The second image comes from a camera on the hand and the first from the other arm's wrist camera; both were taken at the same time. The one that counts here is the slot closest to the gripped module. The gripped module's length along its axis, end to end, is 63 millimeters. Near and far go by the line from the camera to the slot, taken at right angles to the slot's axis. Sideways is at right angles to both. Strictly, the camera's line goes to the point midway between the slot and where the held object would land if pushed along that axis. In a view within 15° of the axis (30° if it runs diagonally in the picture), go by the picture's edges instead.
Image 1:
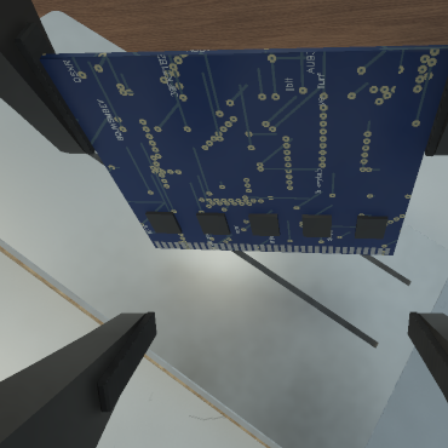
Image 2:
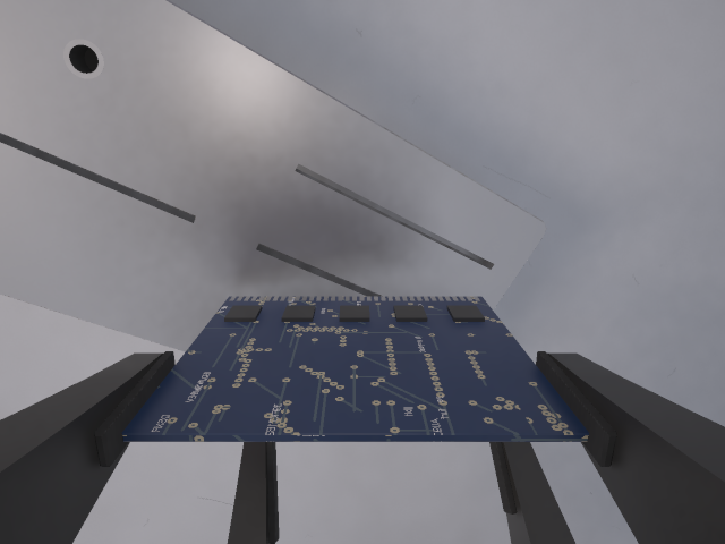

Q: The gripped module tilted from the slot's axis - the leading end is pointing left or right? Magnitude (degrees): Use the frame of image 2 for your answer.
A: Right, 8°
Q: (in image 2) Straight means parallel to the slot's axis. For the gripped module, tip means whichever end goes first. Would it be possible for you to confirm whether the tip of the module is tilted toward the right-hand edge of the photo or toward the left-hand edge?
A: It is tilted toward the right-hand edge.
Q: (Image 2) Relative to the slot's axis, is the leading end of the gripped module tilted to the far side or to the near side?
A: Far side
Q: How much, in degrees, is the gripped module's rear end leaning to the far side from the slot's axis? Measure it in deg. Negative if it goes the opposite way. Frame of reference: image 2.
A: -12
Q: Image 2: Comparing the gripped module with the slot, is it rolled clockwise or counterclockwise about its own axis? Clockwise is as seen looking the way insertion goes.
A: Counterclockwise
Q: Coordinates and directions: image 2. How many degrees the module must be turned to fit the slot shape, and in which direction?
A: 29° clockwise
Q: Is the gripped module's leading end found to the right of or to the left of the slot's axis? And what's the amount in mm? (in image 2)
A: Left, 3 mm
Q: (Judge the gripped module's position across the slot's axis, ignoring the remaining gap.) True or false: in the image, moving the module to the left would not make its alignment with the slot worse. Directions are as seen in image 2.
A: False
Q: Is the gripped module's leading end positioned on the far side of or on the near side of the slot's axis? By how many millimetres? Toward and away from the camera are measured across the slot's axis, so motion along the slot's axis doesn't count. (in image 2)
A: Near side, 6 mm
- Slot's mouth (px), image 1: [282, 281]
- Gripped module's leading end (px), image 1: [271, 249]
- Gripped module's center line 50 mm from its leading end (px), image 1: [247, 113]
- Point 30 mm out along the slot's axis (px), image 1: [297, 242]
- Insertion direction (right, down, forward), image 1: [-0.13, 0.43, 0.90]
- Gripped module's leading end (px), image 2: [355, 298]
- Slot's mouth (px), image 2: [363, 291]
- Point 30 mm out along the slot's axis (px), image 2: [389, 341]
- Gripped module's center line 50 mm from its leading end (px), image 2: [355, 393]
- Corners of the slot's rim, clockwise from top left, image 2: [262, 244], [451, 325], [448, 330], [258, 250]
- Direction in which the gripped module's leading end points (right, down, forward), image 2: [0.00, -0.29, 0.96]
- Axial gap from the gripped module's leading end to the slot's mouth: 13 mm
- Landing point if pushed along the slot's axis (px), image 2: [346, 279]
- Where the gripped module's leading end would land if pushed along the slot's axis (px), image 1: [266, 266]
